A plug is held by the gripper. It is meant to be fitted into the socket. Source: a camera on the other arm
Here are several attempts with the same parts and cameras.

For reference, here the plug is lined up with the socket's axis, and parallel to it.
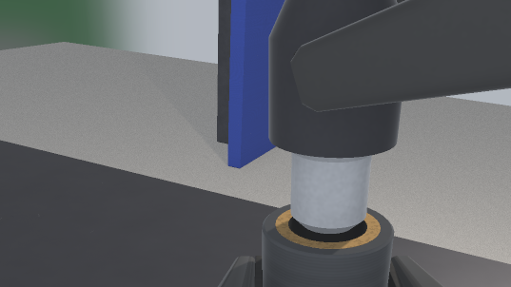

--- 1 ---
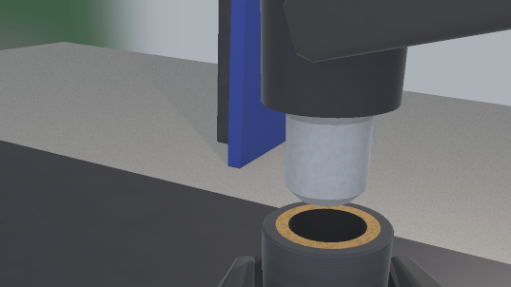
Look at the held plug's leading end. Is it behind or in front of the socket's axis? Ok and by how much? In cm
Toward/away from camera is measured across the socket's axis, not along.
In front, 0.44 cm

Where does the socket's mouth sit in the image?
x=327, y=224

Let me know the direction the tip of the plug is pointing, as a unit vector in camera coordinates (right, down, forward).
[0.01, 0.88, 0.48]
